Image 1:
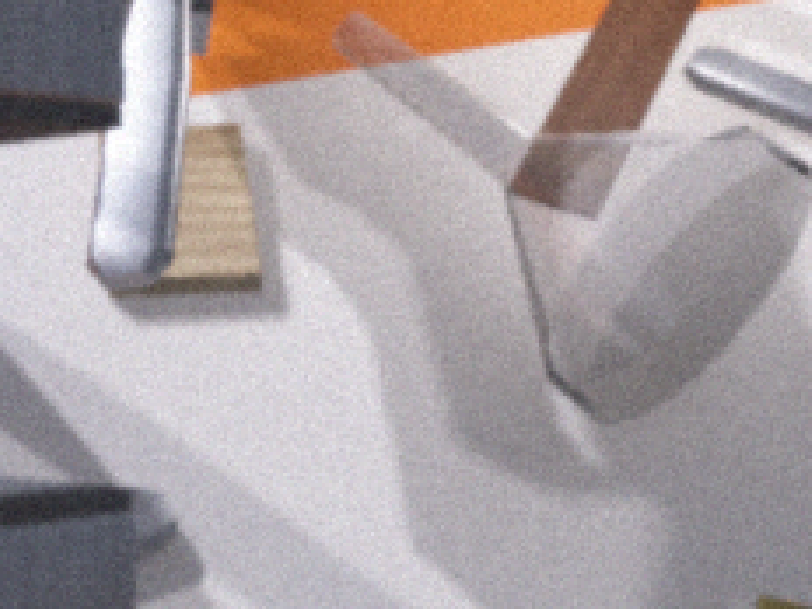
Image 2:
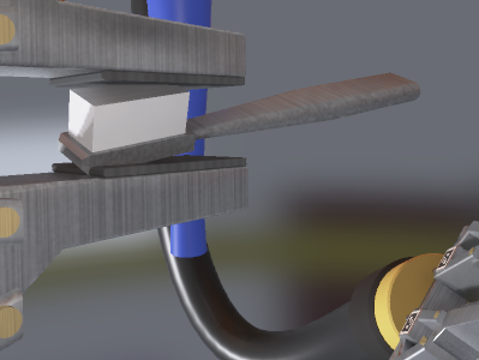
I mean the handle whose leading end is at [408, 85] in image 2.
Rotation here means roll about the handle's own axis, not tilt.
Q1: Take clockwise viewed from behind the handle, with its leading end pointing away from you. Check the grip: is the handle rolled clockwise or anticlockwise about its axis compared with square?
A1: clockwise
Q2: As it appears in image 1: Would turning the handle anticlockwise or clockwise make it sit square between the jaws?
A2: clockwise
